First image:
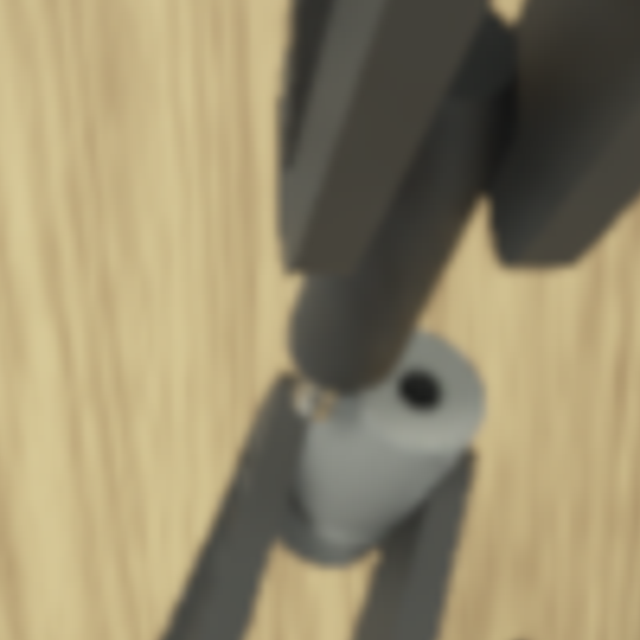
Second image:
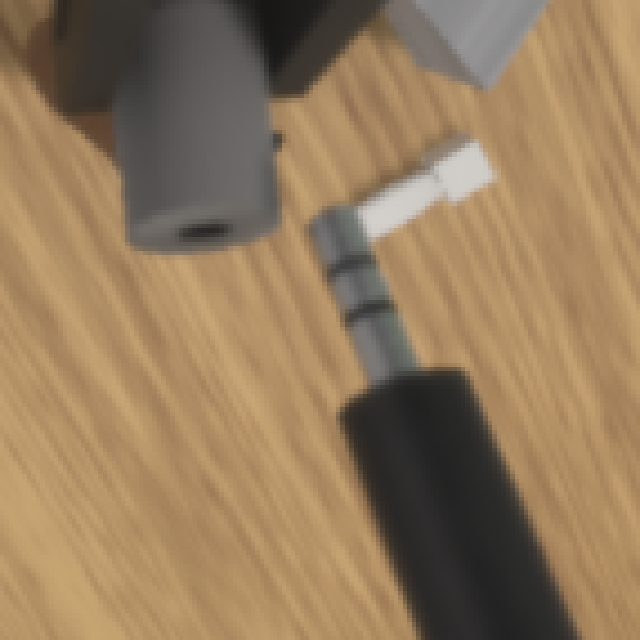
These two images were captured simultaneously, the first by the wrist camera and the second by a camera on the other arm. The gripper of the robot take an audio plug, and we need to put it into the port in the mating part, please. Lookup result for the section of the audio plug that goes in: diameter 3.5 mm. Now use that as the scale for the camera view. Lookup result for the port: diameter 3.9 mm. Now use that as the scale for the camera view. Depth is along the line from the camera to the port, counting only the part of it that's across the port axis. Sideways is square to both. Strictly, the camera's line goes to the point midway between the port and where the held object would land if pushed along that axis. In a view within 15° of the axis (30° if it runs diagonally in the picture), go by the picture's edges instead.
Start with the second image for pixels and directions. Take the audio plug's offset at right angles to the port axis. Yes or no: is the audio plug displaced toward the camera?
Yes
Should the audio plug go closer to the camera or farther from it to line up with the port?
Farther
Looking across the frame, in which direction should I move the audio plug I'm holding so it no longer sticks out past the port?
To the left.
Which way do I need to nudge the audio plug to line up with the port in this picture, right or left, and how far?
Left, 8 mm
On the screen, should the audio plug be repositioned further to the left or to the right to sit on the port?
It should be repositioned further to the left.
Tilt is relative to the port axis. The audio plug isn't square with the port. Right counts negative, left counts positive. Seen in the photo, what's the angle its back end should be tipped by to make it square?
11°
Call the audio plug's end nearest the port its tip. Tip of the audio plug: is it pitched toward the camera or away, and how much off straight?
Away, 12°
